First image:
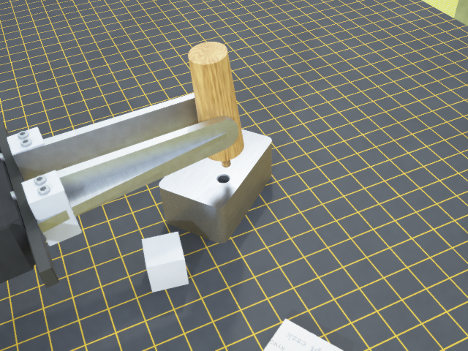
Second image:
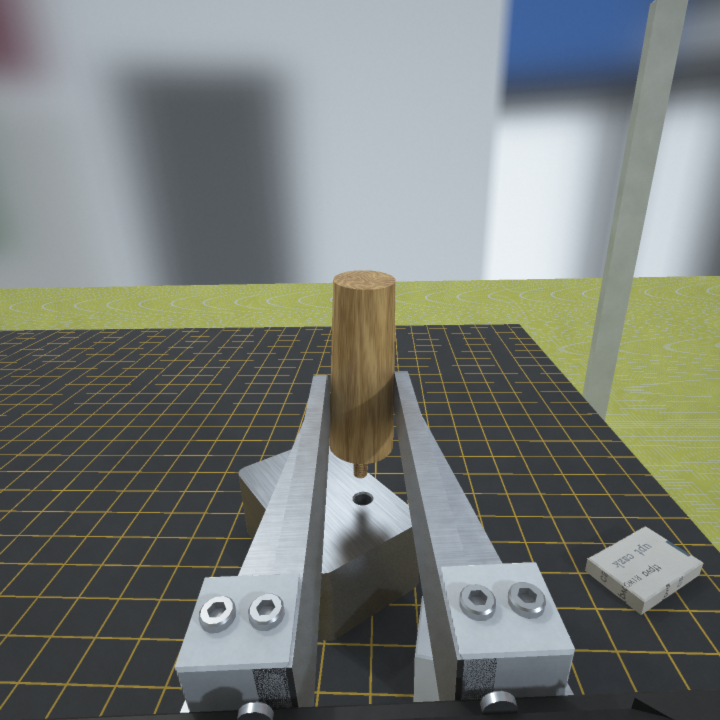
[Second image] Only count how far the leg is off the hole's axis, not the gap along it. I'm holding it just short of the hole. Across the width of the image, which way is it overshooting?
To the left.
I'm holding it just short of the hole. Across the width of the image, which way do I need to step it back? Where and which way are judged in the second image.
To the right.
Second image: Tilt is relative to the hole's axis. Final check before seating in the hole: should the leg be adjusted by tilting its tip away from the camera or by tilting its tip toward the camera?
It should be adjusted by tilting its tip 5° toward the camera.
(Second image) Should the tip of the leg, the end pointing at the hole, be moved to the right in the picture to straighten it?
Yes
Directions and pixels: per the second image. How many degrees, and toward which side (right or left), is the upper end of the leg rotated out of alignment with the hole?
2° to the right
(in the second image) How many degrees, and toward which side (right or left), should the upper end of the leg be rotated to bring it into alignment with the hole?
2° to the left
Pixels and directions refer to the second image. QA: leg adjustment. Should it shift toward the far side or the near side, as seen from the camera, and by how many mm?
Near side, 3.2 mm
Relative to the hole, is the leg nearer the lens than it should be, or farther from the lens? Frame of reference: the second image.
Farther
